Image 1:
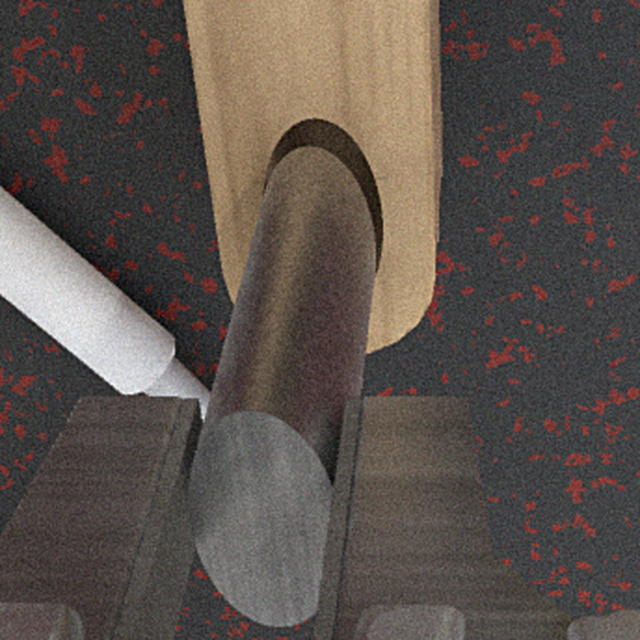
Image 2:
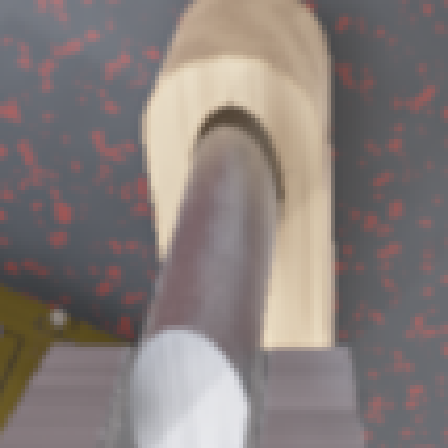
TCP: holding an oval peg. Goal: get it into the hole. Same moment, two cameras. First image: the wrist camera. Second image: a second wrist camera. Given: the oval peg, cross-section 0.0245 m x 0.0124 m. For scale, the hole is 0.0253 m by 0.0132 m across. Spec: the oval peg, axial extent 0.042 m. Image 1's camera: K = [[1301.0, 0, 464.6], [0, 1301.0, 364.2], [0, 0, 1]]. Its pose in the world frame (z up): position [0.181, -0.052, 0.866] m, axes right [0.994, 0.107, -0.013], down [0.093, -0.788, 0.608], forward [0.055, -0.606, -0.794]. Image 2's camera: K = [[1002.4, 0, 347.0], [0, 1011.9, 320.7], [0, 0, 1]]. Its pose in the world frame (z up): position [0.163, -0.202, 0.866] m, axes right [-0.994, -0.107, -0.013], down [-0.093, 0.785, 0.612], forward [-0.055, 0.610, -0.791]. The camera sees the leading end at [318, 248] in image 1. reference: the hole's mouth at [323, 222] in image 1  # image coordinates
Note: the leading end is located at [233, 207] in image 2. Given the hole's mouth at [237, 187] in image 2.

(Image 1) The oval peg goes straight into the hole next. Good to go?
Yes. It's lined up and straight, so slide it straight in.
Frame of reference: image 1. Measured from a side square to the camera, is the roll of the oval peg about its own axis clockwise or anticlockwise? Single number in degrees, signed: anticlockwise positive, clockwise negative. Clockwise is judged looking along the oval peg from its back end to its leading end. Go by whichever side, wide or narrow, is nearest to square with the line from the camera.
+13
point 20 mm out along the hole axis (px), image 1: [303, 327]
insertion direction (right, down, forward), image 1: [0.01, -0.61, 0.79]
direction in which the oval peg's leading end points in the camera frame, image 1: [0.01, -0.61, 0.79]
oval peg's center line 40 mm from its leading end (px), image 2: [193, 407]
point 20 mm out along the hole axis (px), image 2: [221, 268]
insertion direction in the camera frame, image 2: [0.01, -0.61, 0.79]
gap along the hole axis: 5 mm
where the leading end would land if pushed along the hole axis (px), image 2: [237, 187]
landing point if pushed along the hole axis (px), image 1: [323, 222]
